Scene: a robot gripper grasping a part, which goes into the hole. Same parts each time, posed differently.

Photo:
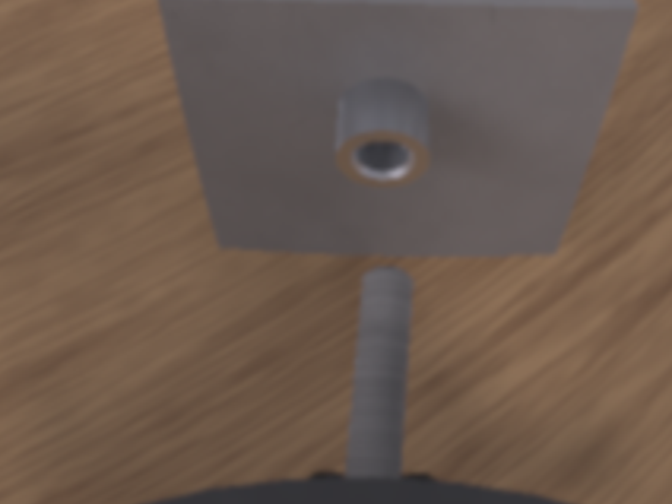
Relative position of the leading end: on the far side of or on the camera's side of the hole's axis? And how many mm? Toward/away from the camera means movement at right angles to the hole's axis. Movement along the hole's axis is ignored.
6.3 mm to the far side
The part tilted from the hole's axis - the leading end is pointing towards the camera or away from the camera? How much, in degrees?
6° towards
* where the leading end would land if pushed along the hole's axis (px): [389, 179]
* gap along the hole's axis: 20.6 mm

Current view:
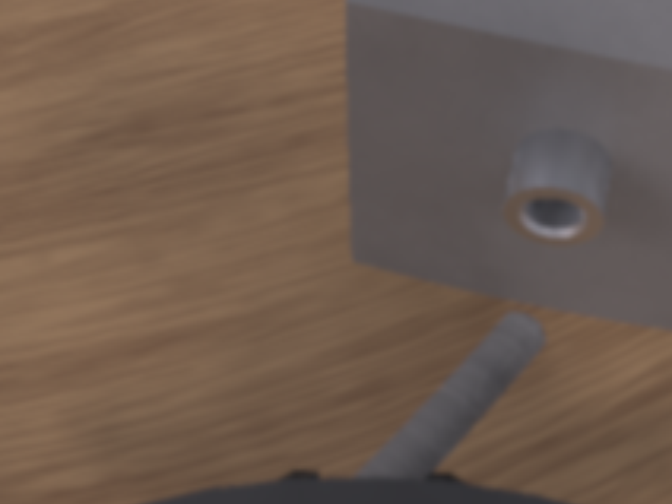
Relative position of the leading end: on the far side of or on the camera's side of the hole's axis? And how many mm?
14.0 mm to the far side
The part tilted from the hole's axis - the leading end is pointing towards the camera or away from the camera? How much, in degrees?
1° away
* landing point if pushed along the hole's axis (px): [543, 258]
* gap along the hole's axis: 14.0 mm

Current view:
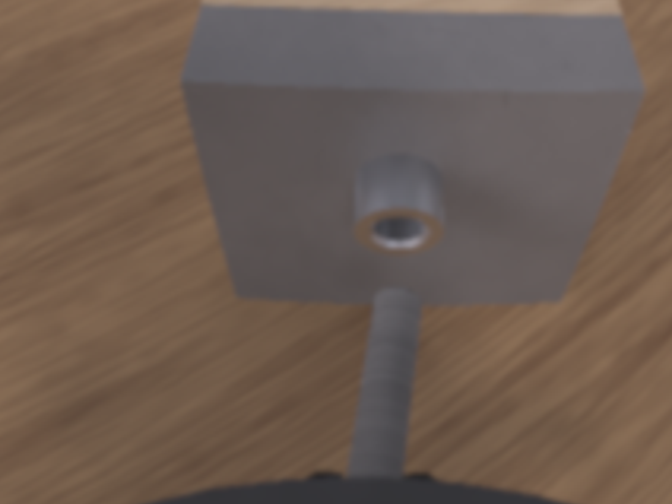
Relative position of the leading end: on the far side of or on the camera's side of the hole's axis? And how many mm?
0.1 mm to the far side
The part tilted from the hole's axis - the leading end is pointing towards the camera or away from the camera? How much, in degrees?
7° away
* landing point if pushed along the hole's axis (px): [399, 232]
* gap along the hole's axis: 14.0 mm

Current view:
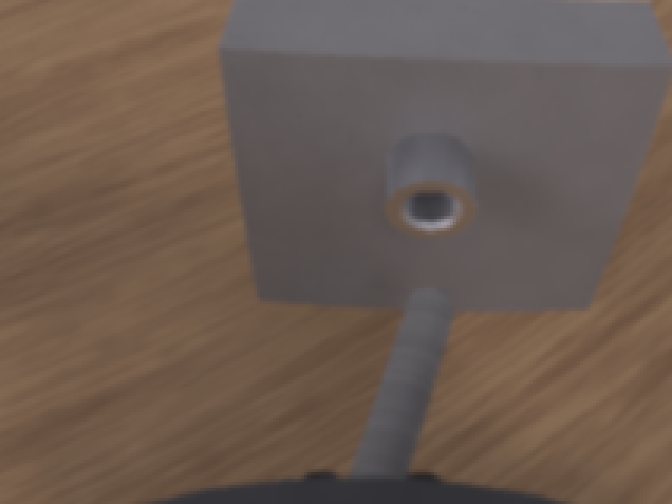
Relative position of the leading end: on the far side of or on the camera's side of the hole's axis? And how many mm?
4.6 mm to the far side
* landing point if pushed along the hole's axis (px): [434, 225]
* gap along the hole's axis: 17.2 mm

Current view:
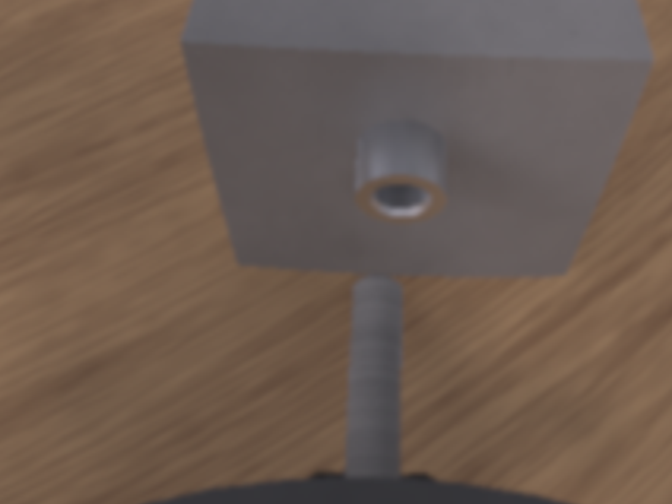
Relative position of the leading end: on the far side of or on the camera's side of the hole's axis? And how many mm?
1.5 mm to the far side
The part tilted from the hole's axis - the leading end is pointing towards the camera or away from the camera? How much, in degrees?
2° away
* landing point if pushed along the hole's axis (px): [381, 203]
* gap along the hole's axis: 17.2 mm

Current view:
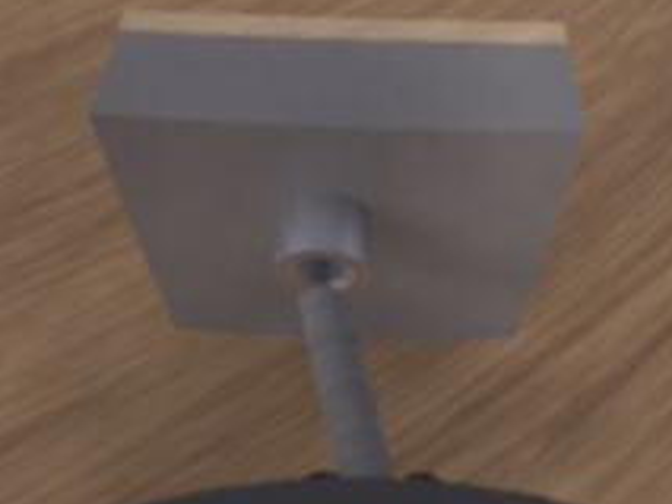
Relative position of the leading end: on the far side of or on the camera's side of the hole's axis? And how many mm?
1.7 mm to the far side
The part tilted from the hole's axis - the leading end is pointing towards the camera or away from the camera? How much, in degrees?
6° away
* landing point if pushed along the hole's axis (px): [322, 278]
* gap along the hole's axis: 3.1 mm

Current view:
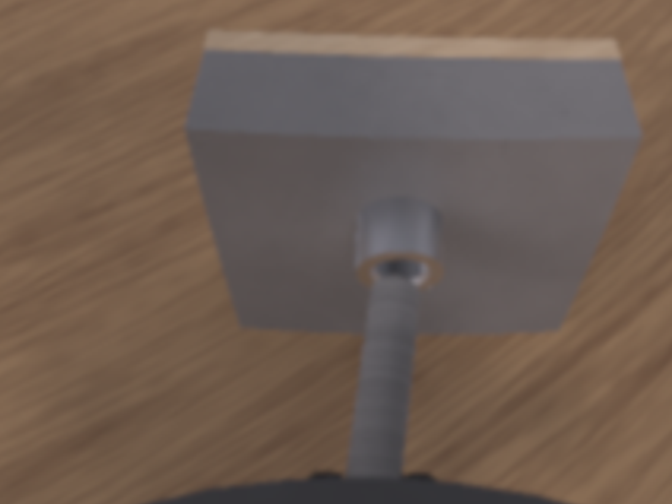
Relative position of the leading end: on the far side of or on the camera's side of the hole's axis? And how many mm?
12.4 mm to the camera's side
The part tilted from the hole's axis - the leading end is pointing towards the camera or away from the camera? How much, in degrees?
0°
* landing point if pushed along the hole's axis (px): [396, 241]
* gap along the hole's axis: 9.0 mm

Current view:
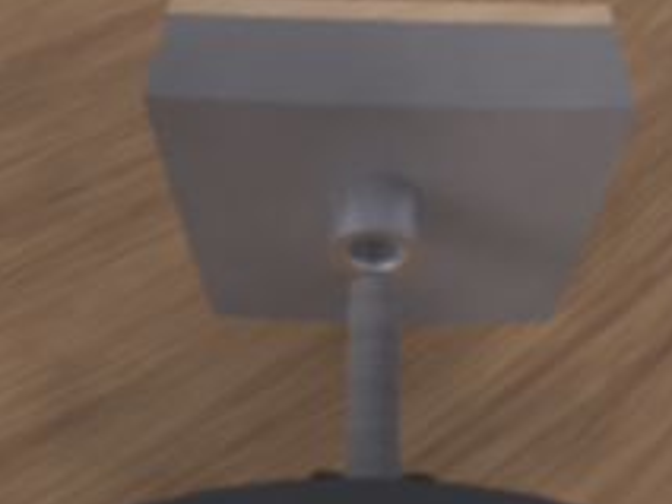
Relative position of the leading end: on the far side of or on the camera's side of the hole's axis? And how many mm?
0.0 mm
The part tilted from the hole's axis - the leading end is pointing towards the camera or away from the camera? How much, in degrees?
0°
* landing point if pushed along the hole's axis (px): [375, 254]
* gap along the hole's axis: 5.6 mm
